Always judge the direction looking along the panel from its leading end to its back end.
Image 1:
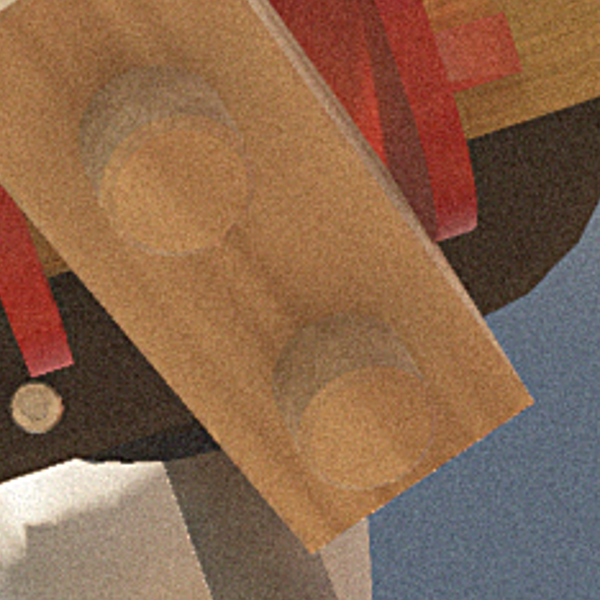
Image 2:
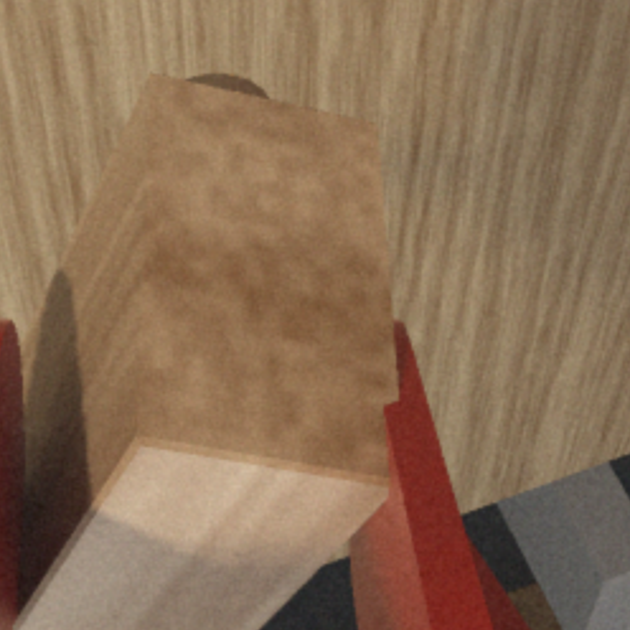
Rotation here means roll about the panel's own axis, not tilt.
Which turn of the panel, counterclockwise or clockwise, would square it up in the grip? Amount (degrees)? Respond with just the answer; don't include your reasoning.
clockwise, 18°

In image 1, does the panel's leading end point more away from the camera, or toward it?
toward

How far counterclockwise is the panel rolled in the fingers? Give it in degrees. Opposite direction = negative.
18
